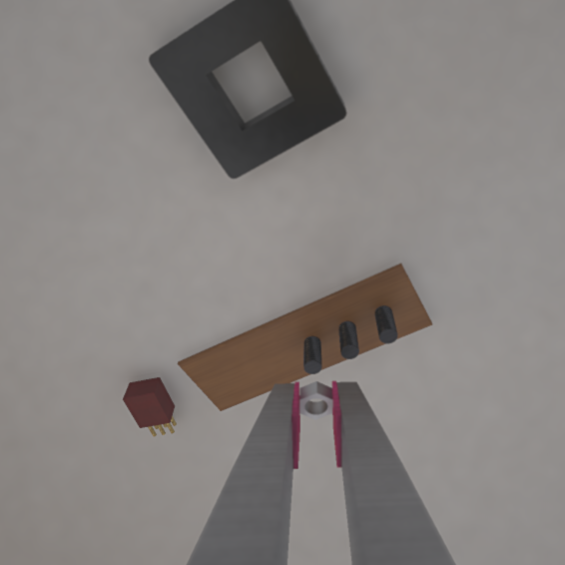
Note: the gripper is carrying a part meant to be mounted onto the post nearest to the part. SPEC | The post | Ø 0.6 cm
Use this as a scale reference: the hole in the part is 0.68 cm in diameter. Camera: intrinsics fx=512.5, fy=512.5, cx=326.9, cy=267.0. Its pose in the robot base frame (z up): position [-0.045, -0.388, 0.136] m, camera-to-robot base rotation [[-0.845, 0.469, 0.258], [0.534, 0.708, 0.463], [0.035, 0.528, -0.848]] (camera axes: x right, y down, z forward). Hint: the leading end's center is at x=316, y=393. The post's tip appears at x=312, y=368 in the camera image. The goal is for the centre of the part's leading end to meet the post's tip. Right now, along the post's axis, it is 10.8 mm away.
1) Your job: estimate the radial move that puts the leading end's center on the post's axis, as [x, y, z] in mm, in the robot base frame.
[0.5, -0.7, 0.0]
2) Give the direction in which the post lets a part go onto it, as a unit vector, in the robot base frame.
[0.00, 0.00, -1.00]
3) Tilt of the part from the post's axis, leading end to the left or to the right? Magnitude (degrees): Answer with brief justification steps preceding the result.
Leading end at x=316, y=393
10 mm back along its center line: x=316, y=419
If it were straight, that would be at x=316, y=419
The difference has a component of 0.0 px to the left
At about 3.52 px/mm, that's 0.0 / 3.52 = 0.0 mm
Its back end leans asin(0.0 / 10) = 0° that way
Answer: 0°
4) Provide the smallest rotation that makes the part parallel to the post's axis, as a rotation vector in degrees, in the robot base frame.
[0, 0, 0]
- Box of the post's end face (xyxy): [303, 361, 321, 374]
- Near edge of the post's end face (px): x=312, y=361
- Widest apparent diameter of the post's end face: 18 px
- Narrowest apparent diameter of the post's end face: 13 px
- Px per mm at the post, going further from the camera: 2.3
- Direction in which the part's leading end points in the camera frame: [-0.03, -0.53, 0.85]
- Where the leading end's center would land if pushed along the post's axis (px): x=315, y=368
